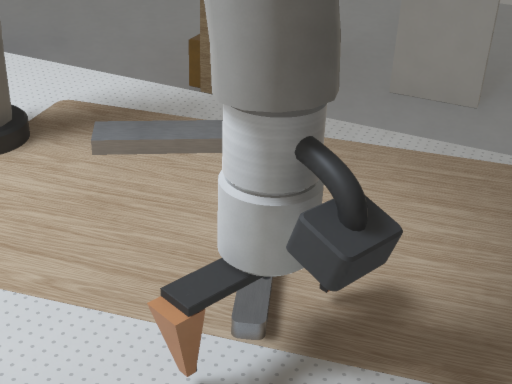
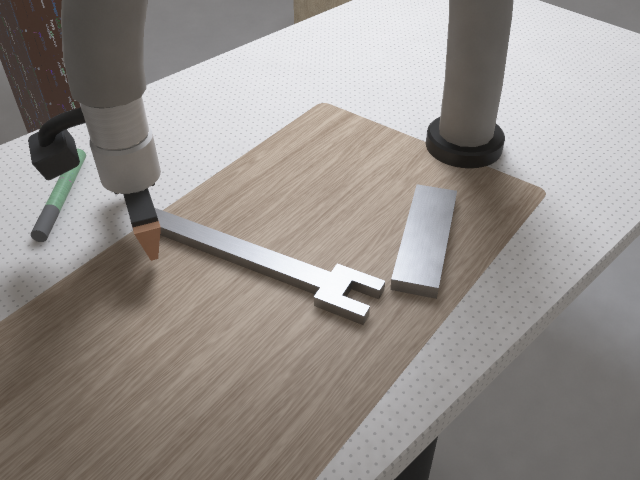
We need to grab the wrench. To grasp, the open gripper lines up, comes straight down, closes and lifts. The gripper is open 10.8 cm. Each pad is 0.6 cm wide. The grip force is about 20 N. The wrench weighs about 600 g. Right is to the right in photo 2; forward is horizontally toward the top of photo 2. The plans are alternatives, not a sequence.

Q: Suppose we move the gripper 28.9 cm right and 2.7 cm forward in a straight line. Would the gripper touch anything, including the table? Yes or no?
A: Yes

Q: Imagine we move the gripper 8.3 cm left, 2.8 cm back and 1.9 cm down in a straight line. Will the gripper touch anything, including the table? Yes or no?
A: Yes

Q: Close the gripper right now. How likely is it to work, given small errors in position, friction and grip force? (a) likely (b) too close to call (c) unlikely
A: c

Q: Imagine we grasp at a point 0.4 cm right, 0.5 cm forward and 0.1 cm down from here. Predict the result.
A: It slips out as the fingers close.
